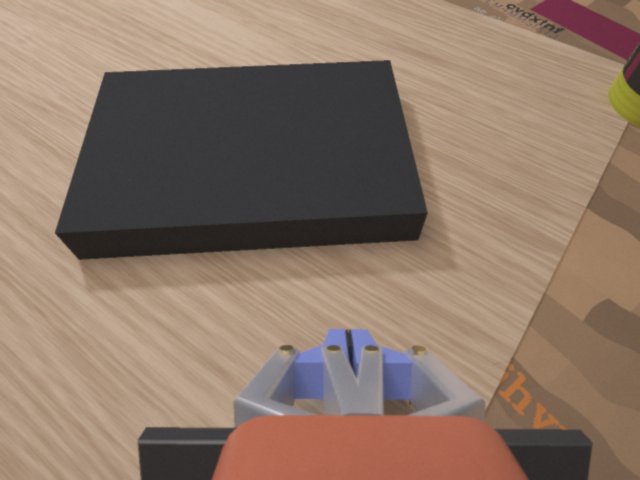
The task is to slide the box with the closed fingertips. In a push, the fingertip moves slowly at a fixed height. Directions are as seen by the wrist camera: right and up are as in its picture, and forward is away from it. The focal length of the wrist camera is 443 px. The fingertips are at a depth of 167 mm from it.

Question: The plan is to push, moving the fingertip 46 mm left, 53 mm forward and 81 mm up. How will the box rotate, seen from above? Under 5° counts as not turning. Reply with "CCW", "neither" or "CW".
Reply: neither
